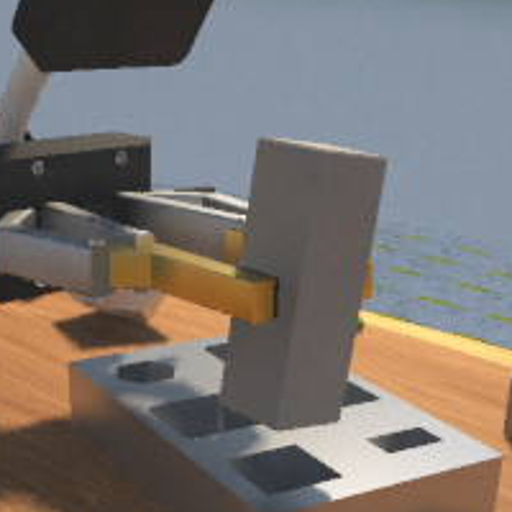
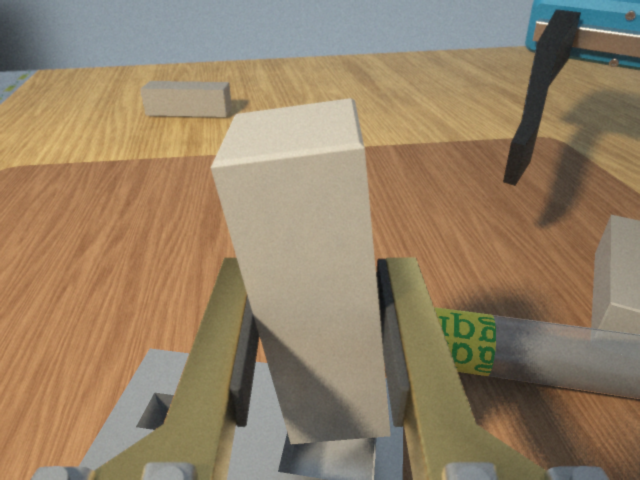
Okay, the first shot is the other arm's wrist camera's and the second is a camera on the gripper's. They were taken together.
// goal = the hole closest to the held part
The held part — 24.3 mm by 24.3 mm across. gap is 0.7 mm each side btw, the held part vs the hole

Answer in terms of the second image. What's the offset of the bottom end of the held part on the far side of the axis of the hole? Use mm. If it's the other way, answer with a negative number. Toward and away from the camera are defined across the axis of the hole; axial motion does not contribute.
-1
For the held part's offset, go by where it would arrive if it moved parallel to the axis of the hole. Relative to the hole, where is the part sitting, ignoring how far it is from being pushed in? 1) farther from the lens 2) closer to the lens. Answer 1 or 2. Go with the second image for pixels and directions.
2
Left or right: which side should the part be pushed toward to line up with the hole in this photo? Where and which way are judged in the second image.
left
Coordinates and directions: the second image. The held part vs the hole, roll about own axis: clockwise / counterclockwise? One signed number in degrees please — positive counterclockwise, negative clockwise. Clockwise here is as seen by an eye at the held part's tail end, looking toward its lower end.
8.9
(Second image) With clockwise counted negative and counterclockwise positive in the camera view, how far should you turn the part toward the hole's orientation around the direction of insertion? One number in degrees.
-8.9°
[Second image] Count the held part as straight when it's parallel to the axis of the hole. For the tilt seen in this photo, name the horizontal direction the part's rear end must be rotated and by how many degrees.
Right, 7.9°
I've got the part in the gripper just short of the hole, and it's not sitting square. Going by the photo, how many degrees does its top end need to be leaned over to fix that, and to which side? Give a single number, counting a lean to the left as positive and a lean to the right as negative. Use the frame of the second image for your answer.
-7.9°
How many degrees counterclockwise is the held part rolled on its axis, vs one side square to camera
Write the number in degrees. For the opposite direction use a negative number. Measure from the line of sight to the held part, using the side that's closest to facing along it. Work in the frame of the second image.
-6.6
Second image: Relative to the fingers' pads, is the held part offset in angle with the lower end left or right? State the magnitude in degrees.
Right, 7.9°
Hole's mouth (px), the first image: (282, 468)
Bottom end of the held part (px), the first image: (278, 413)
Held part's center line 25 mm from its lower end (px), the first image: (292, 328)
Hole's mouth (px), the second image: (331, 435)
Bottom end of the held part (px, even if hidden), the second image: (339, 400)
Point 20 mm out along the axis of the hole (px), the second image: (332, 390)
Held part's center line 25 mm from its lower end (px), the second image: (326, 332)
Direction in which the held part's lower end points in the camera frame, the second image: [0.14, 0.83, 0.55]
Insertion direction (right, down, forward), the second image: [0.00, 0.83, 0.56]
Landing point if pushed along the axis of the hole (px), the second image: (337, 438)
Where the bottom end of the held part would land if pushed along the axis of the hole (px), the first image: (276, 469)
